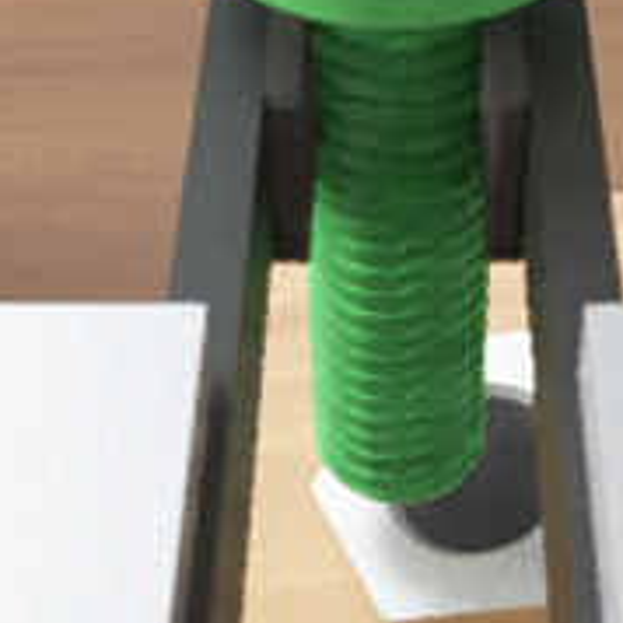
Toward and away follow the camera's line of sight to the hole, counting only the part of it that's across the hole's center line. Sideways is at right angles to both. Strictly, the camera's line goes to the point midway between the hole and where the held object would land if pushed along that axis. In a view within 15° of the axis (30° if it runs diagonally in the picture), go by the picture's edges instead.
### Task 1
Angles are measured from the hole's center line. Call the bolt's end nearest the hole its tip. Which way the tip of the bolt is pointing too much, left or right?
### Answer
It points too much to the left.

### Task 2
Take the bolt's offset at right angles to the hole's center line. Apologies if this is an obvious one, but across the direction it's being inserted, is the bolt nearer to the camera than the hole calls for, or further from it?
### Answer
further

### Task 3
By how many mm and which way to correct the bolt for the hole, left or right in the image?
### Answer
4.0 mm right

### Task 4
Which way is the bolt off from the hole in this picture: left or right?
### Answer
left
